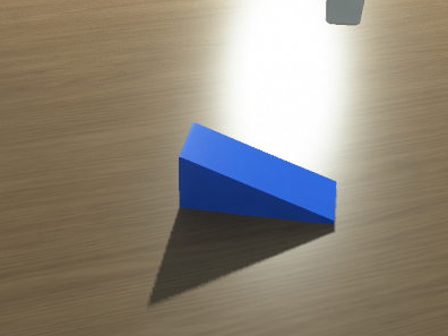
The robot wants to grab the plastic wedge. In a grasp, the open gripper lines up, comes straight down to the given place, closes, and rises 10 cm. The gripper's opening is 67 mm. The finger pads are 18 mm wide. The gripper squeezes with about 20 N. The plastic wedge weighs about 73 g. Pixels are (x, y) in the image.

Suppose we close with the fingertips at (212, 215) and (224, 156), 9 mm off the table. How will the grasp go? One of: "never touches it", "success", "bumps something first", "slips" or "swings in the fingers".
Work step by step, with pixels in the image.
Way in: clear.
The fingers overlap it by 23 mm from their tips.
Width at the pads: 43 mm
Once gripped, the pads press on it head-on.
Weight: about 73 g
Center of mass: (239, 177), 12 mm horizontally from the middle of where it's gripped
The pads can hold that.
Answer: success
